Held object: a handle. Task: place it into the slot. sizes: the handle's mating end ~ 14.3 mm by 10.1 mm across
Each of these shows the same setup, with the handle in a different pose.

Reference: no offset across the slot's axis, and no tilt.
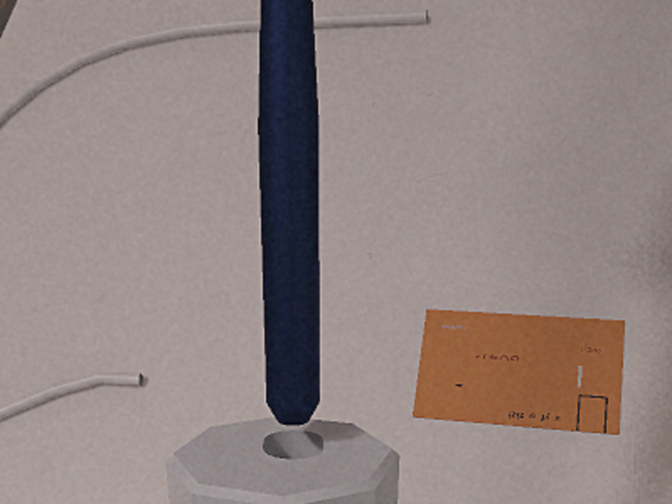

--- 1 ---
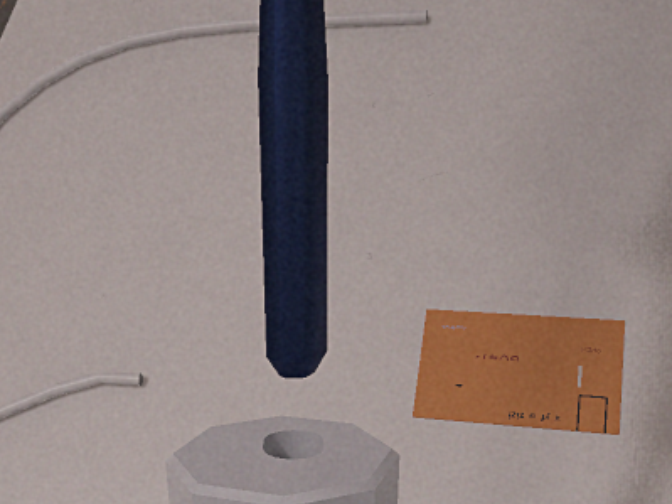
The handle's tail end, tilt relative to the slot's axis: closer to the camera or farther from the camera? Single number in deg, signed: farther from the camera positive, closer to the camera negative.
0

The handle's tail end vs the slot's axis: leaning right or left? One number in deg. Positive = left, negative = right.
0

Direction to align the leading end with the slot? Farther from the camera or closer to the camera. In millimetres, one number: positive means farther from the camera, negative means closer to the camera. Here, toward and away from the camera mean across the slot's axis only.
-5.3
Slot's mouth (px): x=293, y=444
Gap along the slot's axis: 12.9 mm

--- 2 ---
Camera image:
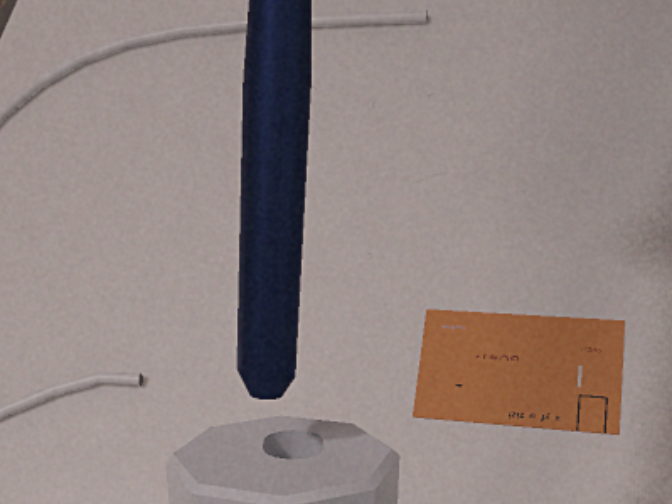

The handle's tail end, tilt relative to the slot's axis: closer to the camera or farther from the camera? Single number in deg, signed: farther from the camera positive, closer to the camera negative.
0

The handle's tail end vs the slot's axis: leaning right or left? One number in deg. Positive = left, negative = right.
-4

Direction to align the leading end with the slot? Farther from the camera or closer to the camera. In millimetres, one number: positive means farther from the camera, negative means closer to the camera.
4.8
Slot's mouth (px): x=293, y=444
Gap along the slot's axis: 12.0 mm

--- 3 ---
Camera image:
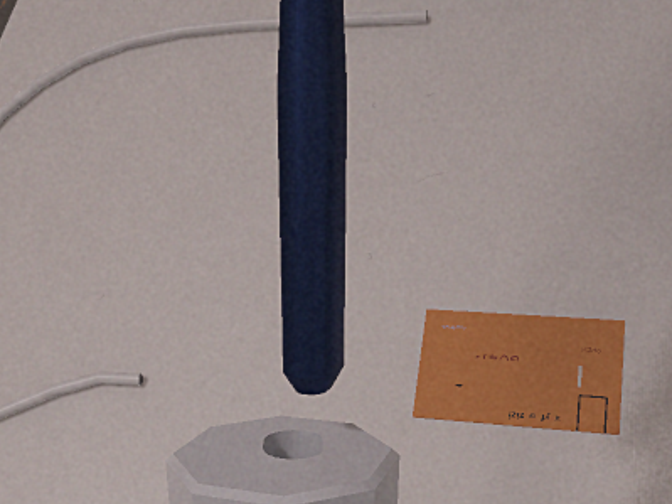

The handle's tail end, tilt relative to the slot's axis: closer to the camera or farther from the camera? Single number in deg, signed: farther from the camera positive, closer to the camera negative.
0

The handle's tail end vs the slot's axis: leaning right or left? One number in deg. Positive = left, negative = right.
0

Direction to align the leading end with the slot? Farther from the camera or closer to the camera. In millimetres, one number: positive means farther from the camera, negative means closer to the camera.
-1.5
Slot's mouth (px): x=293, y=444
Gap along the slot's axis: 10.8 mm
